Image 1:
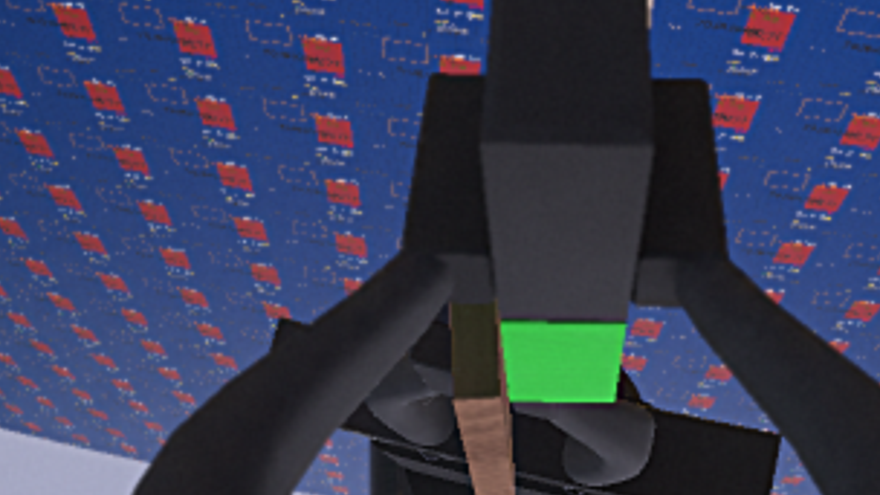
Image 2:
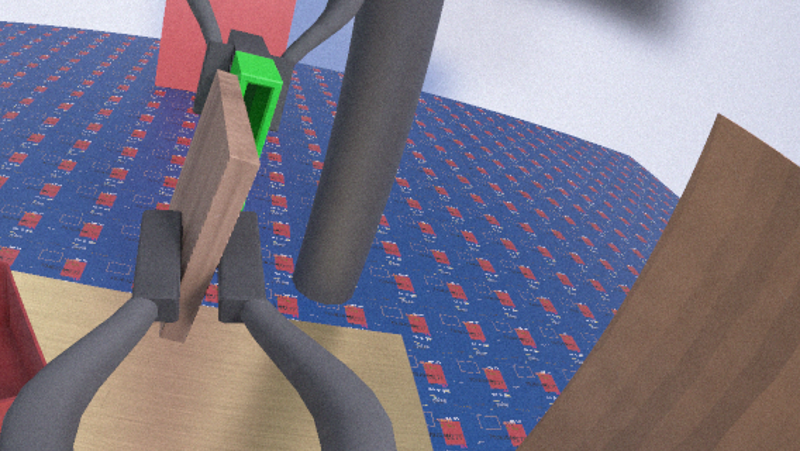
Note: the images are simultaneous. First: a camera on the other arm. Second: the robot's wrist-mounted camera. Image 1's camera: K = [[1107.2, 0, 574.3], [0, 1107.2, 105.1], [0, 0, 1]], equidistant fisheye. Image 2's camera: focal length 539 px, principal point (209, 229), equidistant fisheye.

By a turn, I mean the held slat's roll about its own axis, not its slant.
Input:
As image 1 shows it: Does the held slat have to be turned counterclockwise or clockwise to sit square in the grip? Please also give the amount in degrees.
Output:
Clockwise, 18°
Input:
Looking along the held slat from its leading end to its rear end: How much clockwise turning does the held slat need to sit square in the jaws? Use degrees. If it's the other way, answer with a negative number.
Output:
18
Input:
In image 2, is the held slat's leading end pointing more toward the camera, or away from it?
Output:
Away
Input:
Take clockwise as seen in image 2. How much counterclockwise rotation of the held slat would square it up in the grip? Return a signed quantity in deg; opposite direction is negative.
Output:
18
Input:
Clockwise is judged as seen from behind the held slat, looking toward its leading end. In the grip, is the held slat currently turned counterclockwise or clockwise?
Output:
Clockwise
